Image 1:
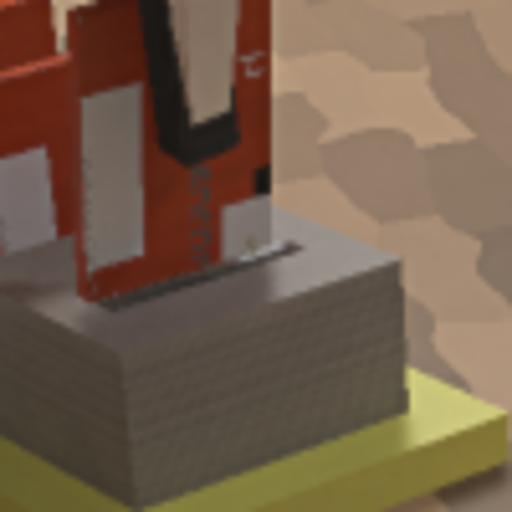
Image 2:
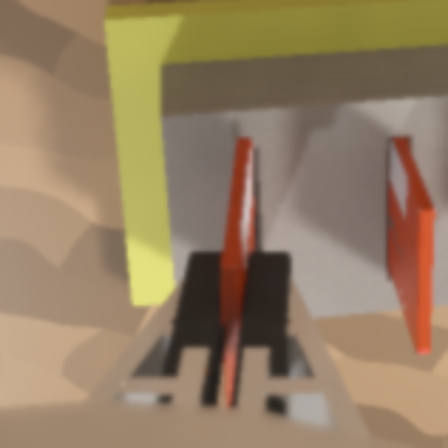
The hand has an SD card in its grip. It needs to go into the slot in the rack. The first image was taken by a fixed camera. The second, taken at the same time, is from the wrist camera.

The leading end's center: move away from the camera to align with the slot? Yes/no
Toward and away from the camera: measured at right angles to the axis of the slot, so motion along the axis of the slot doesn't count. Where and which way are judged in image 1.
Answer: Yes
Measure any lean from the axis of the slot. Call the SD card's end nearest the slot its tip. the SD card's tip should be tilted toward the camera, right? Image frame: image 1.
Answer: yes
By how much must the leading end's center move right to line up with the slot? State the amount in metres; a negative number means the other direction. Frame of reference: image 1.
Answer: +0.003
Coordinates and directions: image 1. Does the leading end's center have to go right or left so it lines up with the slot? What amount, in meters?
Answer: 0.003 m right
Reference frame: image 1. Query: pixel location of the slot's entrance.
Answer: x=201, y=275
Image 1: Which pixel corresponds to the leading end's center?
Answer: x=175, y=272
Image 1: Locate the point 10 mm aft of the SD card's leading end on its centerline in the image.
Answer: x=174, y=186
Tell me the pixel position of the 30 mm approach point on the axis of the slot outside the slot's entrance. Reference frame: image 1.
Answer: x=177, y=2
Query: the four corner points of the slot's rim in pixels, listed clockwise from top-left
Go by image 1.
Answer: x=101, y=302, x=284, y=242, x=298, y=249, x=115, y=309
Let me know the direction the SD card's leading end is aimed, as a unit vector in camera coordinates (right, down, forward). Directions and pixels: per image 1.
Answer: [-0.04, 0.78, 0.63]
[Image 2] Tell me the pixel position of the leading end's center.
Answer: x=246, y=207
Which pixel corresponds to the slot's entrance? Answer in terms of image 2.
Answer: x=248, y=222
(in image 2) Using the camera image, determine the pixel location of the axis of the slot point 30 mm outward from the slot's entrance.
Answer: x=266, y=350
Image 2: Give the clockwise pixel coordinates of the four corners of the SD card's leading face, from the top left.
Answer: x=237, y=135, x=251, y=135, x=255, y=274, x=241, y=274
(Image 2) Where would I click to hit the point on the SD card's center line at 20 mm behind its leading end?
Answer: x=238, y=289
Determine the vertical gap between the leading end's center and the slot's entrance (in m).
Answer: 0.001
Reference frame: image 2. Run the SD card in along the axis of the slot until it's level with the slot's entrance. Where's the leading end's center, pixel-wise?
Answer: x=245, y=202
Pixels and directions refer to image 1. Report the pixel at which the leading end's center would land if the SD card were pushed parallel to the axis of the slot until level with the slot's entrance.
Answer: x=176, y=284
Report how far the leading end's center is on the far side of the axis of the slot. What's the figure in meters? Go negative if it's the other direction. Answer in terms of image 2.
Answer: -0.004
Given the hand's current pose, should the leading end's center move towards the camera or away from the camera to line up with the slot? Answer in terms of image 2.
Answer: Away
